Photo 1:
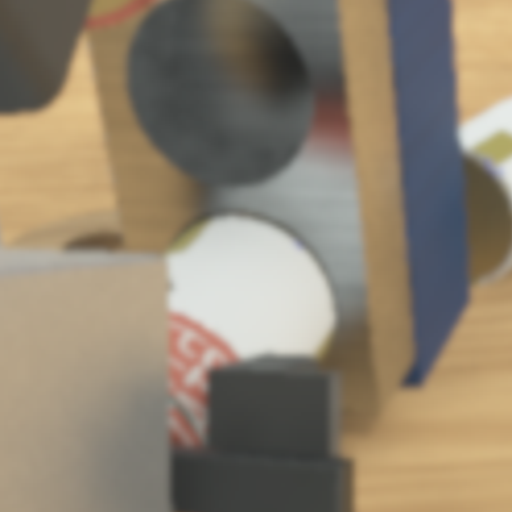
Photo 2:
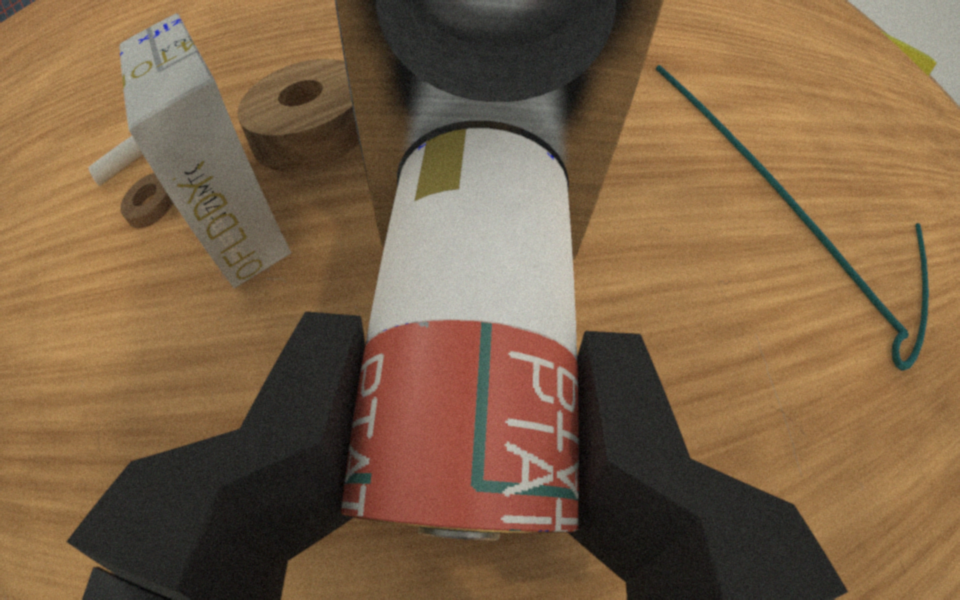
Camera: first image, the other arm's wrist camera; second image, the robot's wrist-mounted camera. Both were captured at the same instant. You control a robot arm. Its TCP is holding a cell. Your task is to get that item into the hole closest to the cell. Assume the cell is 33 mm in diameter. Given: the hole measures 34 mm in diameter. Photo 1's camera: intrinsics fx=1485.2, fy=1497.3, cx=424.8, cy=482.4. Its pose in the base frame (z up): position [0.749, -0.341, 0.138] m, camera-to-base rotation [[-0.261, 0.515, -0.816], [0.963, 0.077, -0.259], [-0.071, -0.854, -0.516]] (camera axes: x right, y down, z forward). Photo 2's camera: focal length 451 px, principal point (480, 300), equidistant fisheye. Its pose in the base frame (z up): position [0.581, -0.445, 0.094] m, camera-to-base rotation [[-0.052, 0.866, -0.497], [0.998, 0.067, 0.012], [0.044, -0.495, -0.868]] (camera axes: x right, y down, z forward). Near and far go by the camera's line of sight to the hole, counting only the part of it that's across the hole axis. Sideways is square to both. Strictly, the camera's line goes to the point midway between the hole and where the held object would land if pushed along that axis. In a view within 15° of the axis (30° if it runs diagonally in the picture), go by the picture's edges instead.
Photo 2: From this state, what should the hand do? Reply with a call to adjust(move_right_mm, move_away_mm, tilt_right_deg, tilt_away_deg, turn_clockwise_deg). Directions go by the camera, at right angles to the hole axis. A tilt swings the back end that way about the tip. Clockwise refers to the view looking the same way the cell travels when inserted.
adjust(-0.2, -0.4, 0, -1, 0)

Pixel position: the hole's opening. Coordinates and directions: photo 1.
(247, 298)

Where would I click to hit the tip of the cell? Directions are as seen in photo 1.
(248, 301)

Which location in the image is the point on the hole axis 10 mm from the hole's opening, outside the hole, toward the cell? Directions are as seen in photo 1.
(227, 322)

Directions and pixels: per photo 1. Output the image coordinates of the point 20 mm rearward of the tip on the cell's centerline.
(206, 352)

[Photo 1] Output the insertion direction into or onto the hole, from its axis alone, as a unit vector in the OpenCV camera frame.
[0.26, -0.52, 0.82]

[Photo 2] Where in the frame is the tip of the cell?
(483, 191)

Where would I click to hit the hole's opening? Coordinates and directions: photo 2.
(482, 188)

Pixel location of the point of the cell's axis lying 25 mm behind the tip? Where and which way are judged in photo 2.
(474, 303)

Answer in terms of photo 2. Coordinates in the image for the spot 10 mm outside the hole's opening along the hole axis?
(479, 227)

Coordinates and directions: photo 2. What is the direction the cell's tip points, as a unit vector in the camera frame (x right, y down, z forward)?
[0.06, -0.87, 0.48]

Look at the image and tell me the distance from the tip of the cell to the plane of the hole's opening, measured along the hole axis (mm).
0.4

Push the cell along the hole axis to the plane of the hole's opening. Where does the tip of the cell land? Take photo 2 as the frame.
(483, 189)

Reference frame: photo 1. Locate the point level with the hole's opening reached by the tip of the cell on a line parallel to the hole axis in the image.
(249, 300)

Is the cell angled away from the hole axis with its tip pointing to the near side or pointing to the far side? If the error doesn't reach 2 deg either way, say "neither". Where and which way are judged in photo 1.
neither
